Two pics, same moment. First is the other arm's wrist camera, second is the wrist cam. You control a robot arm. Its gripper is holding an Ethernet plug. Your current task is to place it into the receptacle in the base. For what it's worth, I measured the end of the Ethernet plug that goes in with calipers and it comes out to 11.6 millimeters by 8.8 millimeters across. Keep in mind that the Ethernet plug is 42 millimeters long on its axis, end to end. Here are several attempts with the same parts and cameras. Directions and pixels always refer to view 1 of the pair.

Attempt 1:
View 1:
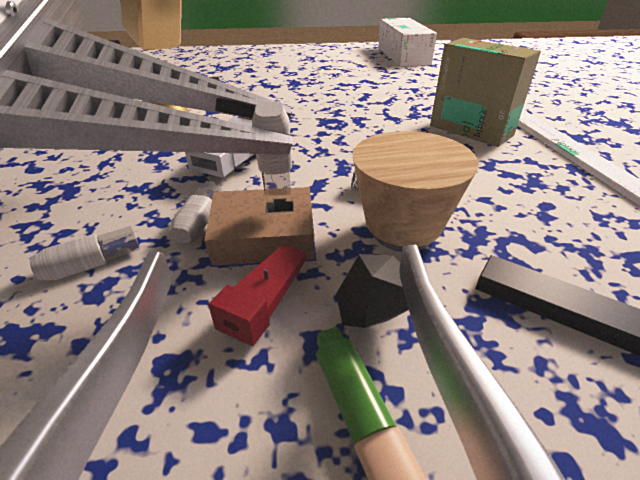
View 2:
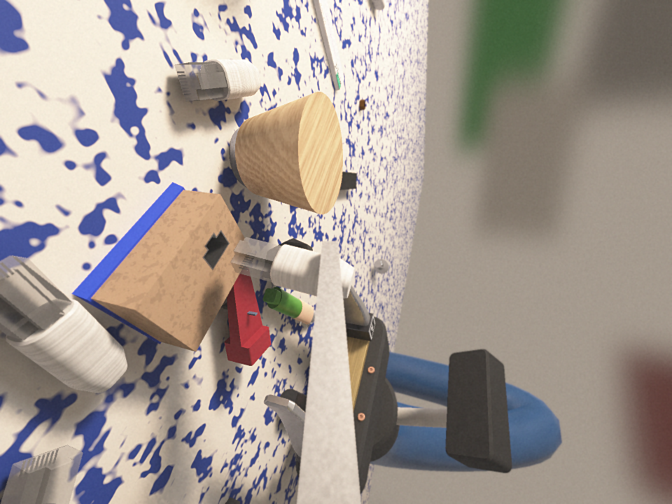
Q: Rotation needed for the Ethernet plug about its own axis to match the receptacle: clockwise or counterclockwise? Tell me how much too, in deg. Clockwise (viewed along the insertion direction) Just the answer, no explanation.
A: 0°
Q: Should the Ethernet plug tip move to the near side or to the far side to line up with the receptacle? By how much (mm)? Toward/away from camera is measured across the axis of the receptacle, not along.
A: Far side, 0.2 mm
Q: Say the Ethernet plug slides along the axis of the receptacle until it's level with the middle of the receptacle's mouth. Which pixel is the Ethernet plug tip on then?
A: (279, 207)
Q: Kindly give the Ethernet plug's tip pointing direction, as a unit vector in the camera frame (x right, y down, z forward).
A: [-0.01, 0.61, 0.79]

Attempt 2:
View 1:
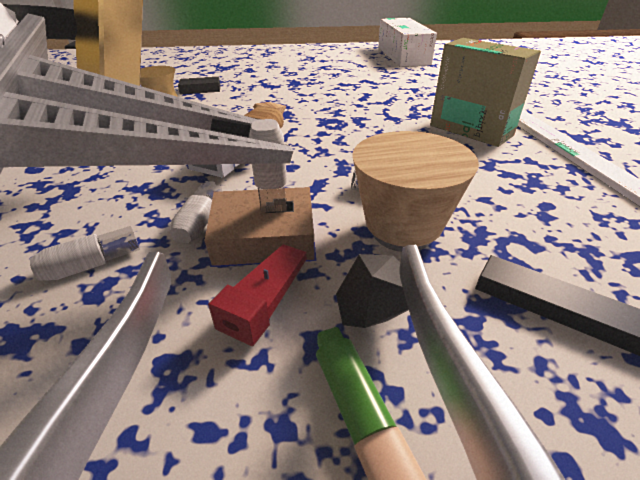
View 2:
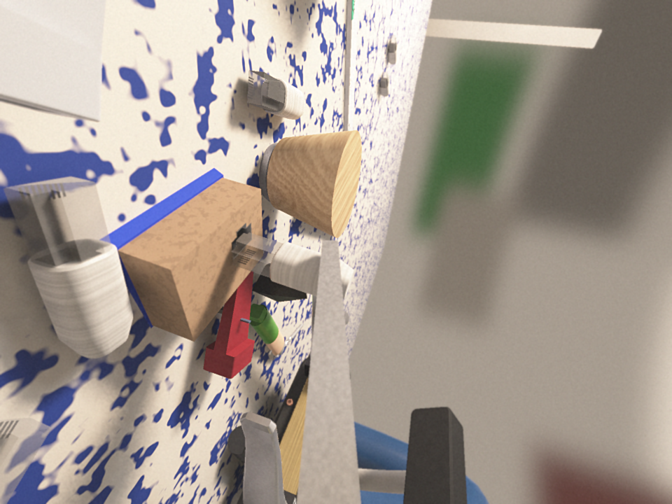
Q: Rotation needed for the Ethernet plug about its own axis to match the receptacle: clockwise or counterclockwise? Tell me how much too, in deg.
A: Clockwise, 2°
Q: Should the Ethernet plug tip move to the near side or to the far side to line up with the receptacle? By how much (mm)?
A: Far side, 1.1 mm
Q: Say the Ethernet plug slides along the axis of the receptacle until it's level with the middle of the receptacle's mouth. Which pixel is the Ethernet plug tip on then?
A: (273, 208)
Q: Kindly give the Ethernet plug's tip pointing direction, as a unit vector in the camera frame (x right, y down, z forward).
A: [0.00, 0.71, 0.70]

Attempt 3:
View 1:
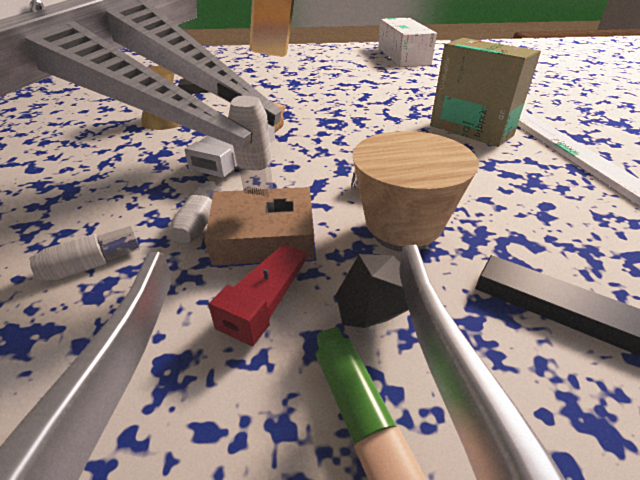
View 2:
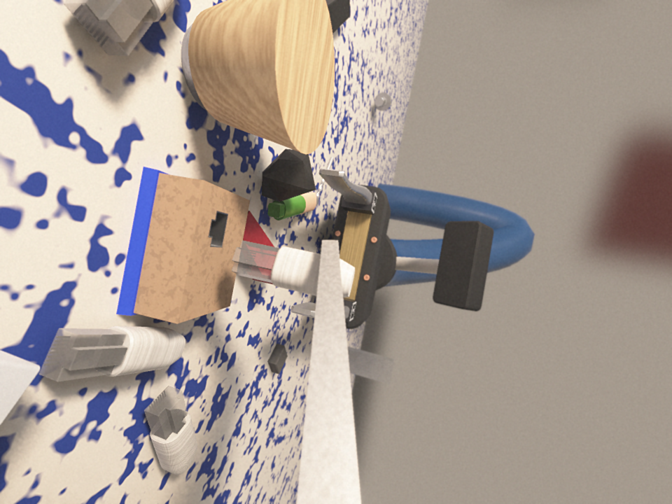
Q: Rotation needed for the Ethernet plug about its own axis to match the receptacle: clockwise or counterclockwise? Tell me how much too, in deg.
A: Counterclockwise, 17°
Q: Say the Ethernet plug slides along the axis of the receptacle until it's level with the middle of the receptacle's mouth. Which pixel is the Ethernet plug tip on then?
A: (261, 207)
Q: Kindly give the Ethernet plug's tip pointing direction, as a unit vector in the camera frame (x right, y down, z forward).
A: [0.01, 0.71, 0.70]

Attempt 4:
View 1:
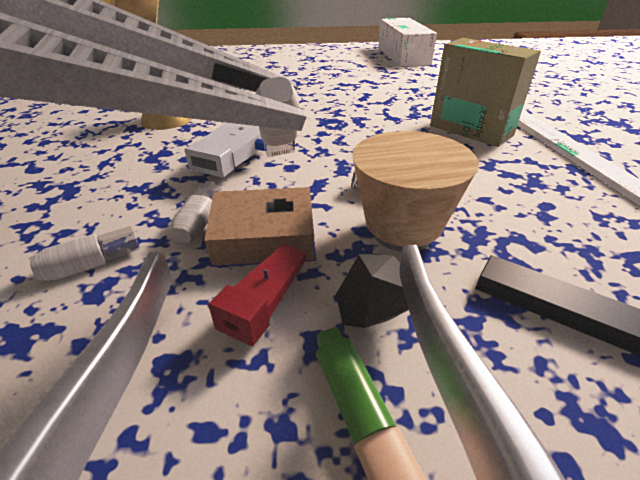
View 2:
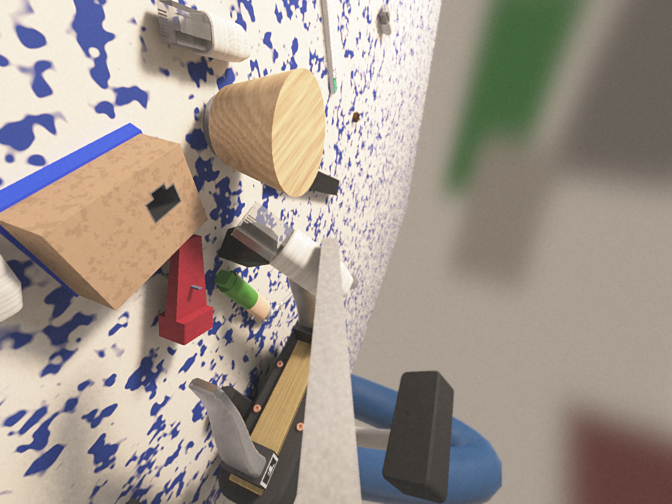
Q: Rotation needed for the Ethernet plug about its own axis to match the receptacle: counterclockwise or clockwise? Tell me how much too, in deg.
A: Clockwise, 10°
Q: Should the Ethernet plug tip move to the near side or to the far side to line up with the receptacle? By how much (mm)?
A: Near side, 2.3 mm
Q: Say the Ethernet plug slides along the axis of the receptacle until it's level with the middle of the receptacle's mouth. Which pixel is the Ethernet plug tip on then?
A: (284, 203)
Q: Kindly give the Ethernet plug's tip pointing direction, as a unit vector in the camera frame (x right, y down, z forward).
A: [-0.08, 0.20, 0.98]
